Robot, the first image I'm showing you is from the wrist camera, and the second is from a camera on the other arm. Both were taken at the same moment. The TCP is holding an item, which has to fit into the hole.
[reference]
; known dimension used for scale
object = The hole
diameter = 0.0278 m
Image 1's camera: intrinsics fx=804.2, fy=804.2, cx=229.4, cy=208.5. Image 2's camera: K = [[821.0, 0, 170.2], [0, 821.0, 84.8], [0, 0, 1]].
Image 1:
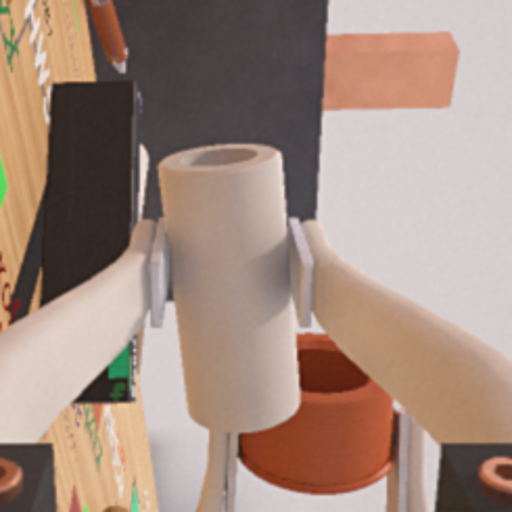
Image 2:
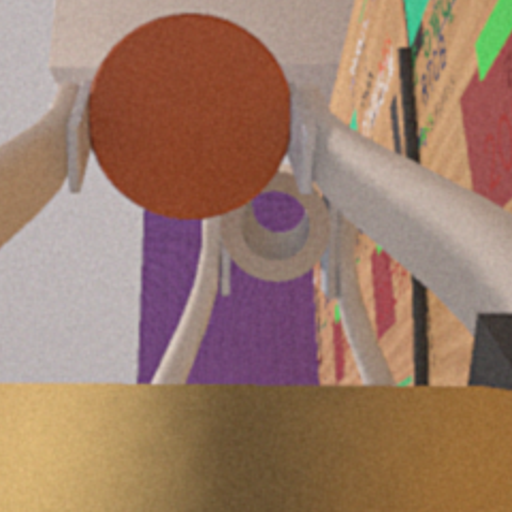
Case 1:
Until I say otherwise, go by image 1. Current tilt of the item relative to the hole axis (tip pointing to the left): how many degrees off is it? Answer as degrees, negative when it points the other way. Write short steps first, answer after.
Tip at (243, 402)
50 mm back along its center line: (223, 198)
If it were straight, that would be at (247, 197)
The difference has a component of 23.8 px to the left
At about 4.56 px/mm, that's 23.8 / 4.56 = 5.2 mm
Its rear end leans asin(5.2 / 50) = 6° that way, so its tip points to the right
Answer: -6
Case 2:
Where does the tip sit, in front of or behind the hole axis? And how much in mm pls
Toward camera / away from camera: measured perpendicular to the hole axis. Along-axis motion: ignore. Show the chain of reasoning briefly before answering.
Tip at (243, 402), hole at (317, 364)
Gap along the axis ≈ 3.2 mm
Pushed straight in, it lands at (243, 414)
Its miss has a component of 53.0 px toward the viewer
Scale that way ≈ 1.9 px/mm
Offset = 53.0 / 1.9 = 27.9 mm
Answer: in front, 27.9 mm
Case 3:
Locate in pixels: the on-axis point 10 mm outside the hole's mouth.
(319, 330)
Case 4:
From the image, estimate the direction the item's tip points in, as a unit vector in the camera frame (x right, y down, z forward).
[0.09, 0.96, 0.28]
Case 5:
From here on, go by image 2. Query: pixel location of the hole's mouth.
(191, 117)
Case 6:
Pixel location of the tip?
(275, 225)
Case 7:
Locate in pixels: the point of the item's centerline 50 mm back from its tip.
(278, 208)
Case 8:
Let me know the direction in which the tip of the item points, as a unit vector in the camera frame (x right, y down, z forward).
[-0.15, -0.06, -0.99]
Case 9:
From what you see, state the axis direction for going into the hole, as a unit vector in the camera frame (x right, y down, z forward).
[-0.04, -0.05, -1.00]
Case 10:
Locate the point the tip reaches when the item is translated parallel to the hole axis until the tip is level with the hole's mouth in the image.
(276, 227)
